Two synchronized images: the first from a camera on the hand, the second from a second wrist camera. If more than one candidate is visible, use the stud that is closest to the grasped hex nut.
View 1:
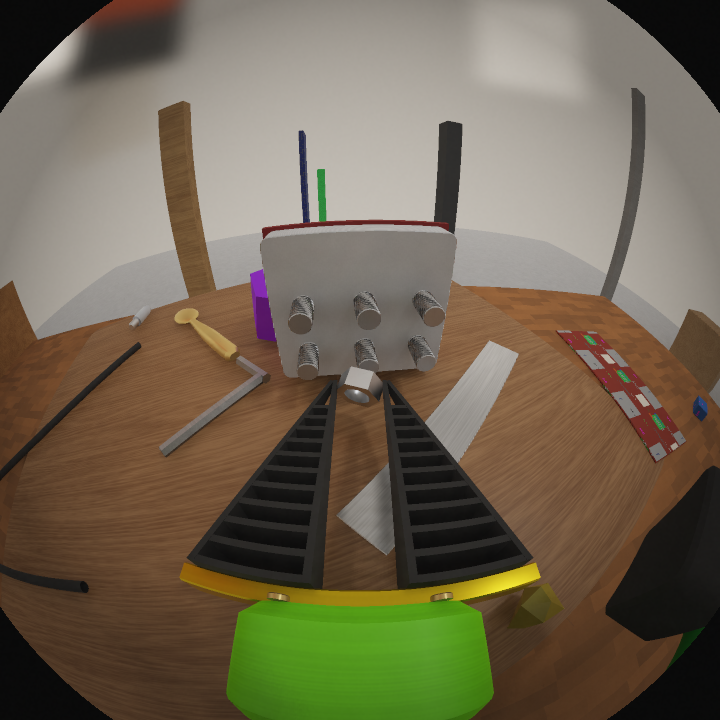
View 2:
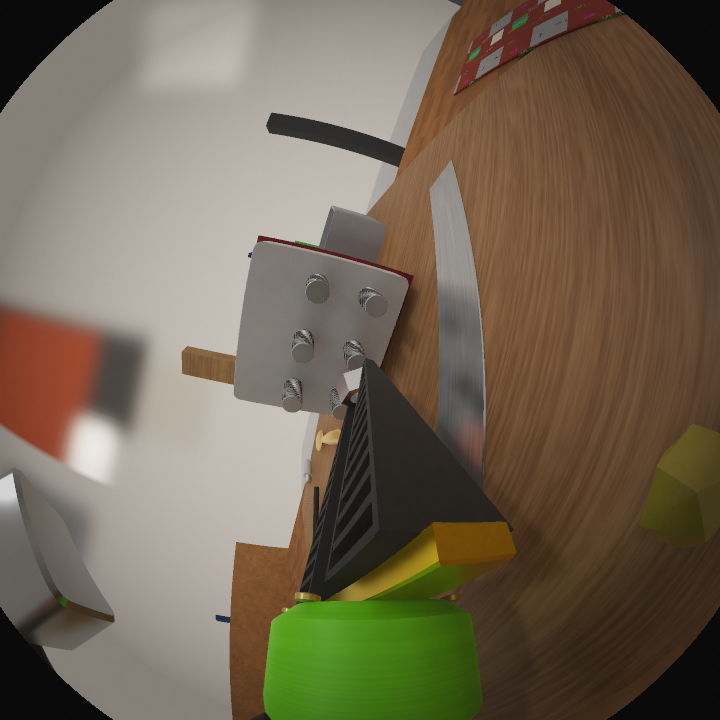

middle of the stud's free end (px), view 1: (368, 368)
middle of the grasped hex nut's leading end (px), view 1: (362, 378)
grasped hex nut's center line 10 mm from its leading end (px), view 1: (357, 396)
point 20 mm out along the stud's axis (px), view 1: (373, 395)
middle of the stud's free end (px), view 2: (357, 364)
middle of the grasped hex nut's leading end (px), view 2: (356, 379)
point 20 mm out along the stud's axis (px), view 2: (364, 384)
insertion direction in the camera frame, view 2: [-0.17, -0.44, 0.88]
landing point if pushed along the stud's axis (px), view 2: (353, 370)
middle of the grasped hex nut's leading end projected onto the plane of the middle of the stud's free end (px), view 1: (360, 367)
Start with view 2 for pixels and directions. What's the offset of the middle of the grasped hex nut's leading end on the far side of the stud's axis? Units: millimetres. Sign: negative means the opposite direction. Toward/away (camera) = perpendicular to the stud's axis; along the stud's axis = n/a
3
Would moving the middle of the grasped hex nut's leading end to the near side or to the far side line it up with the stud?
near side
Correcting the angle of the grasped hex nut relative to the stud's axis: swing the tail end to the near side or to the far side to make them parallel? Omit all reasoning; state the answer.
near side
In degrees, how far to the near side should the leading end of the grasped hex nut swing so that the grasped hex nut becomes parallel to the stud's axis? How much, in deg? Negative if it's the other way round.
-29
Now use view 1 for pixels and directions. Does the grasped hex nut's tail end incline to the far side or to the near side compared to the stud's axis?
far side
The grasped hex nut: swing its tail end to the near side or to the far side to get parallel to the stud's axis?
near side
